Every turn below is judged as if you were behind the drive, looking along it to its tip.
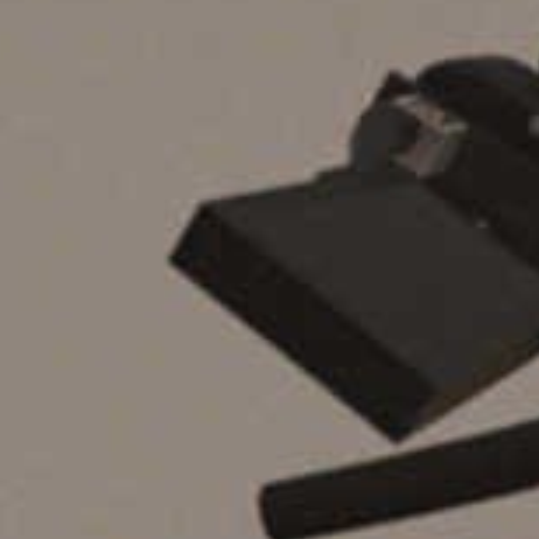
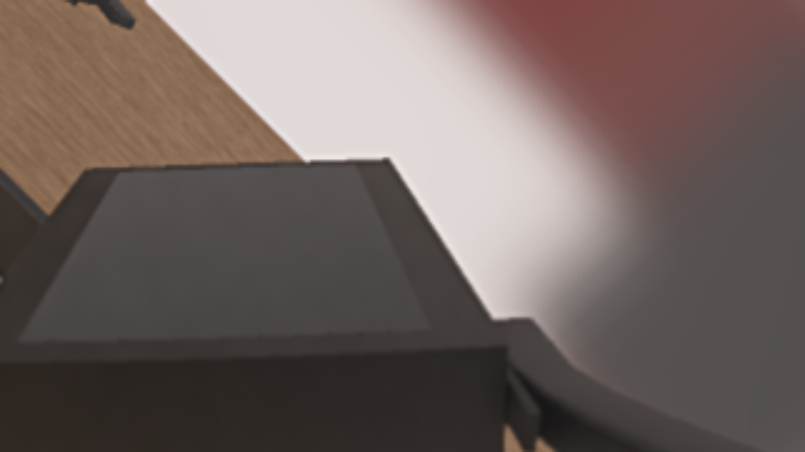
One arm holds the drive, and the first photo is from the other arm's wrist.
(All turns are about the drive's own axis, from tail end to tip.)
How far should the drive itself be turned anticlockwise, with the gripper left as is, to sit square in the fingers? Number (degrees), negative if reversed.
-3
